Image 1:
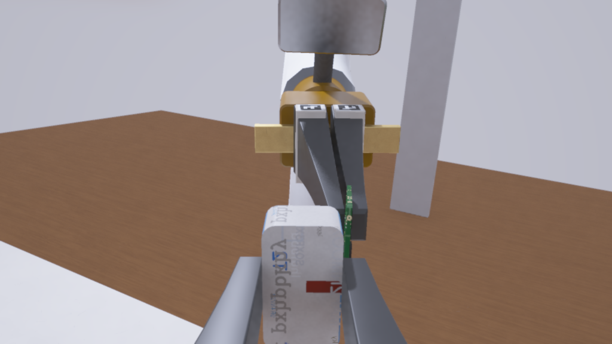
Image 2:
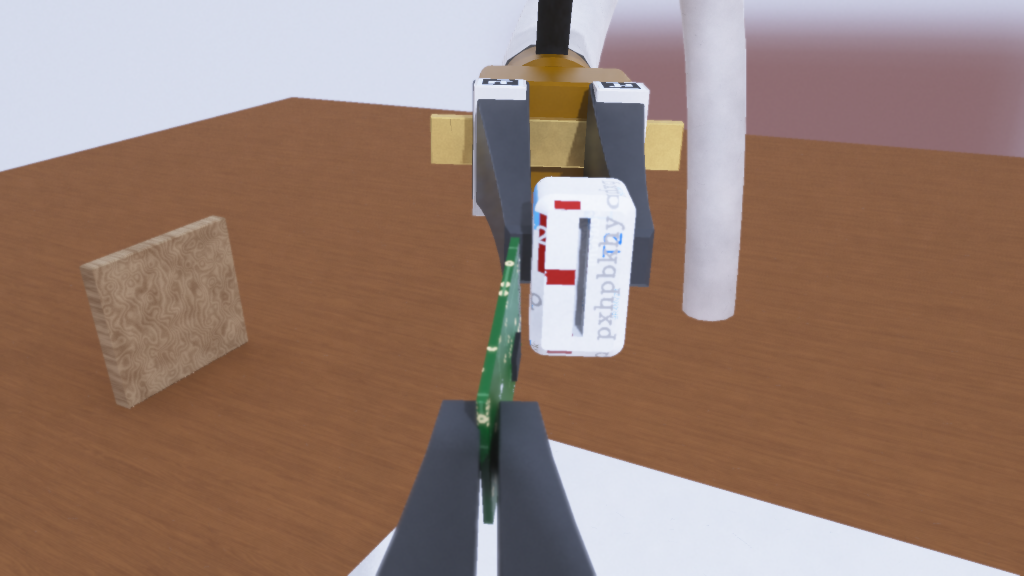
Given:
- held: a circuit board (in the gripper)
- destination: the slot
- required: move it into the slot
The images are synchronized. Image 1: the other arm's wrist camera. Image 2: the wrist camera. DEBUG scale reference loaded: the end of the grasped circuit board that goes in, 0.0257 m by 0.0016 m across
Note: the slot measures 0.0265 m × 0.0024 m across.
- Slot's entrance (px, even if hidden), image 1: x=302, y=258
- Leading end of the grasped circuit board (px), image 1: x=346, y=249
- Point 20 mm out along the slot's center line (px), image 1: x=303, y=229
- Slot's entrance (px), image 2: x=581, y=279
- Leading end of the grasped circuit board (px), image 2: x=516, y=293
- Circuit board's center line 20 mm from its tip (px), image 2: x=505, y=355
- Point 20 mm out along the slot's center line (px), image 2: x=588, y=319
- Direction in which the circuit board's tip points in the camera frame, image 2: [0.11, -0.55, 0.83]
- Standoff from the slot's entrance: 7 mm
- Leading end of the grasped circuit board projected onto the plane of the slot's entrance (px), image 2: x=516, y=279
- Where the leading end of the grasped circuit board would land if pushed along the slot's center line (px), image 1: x=348, y=260
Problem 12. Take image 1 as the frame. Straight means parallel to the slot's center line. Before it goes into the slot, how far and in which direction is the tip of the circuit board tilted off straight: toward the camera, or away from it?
11° toward the camera
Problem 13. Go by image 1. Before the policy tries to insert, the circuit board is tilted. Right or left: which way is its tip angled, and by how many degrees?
Left, 4 degrees
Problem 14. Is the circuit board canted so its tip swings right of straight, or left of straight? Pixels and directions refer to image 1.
Left
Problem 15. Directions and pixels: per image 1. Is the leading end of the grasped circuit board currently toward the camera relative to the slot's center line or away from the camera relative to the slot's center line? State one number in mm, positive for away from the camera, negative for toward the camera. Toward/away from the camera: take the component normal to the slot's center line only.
+2
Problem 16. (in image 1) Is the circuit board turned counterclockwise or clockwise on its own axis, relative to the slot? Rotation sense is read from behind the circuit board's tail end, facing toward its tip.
Counterclockwise
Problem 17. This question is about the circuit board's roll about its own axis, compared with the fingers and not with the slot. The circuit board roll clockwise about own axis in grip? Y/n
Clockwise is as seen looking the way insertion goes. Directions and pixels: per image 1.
No
